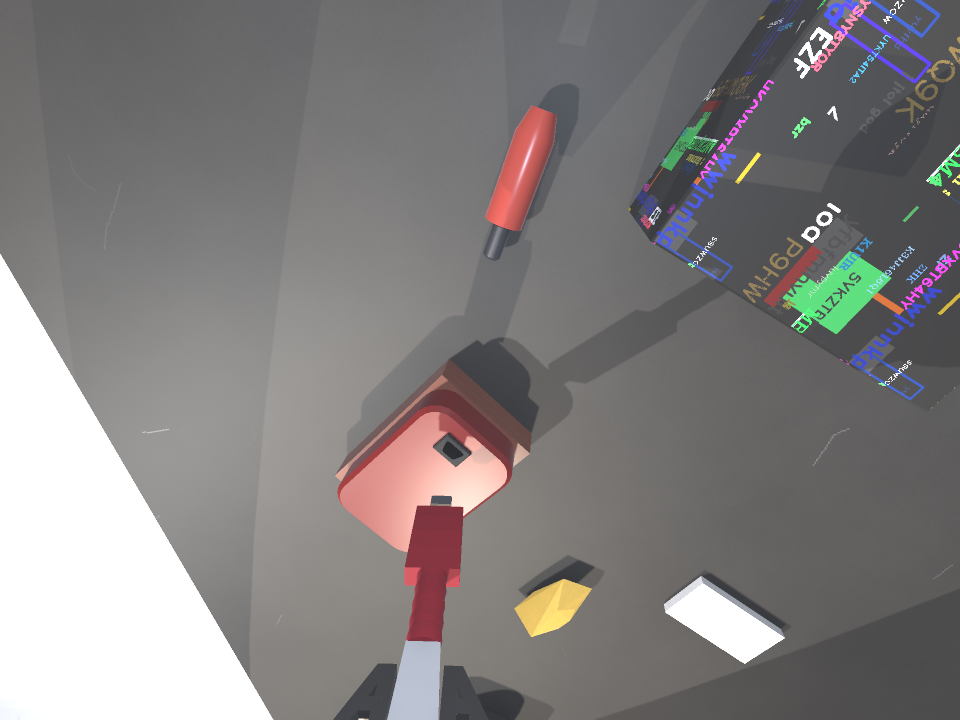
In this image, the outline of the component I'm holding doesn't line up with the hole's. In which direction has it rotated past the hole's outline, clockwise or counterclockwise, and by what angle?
Counterclockwise, 42°.

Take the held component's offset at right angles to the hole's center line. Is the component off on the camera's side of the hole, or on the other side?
the other side

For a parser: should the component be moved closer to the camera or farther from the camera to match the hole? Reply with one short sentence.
It should be moved closer to the camera.

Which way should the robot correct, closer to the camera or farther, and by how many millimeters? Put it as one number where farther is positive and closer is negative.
-10 mm

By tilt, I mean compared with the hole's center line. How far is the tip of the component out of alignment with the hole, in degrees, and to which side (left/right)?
5 degrees, left

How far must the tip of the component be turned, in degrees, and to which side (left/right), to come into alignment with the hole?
5 degrees, right

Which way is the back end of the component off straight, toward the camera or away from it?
Toward the camera, by 9°.

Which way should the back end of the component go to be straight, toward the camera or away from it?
Away from the camera, by 9°.

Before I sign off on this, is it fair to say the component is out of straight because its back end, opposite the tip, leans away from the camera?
No
